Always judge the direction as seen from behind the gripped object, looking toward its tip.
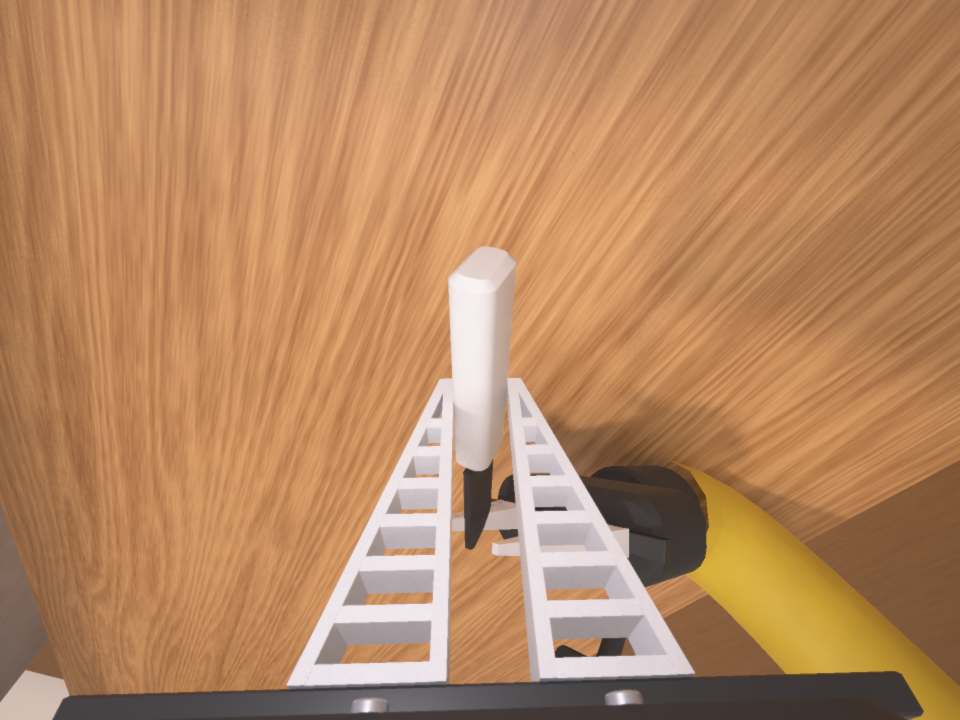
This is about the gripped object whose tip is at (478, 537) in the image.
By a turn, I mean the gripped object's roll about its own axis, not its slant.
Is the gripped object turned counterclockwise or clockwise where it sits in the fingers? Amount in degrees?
26 degrees clockwise
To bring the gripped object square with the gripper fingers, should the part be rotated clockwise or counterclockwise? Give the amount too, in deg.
26 degrees counterclockwise
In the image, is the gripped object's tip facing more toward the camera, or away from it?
away
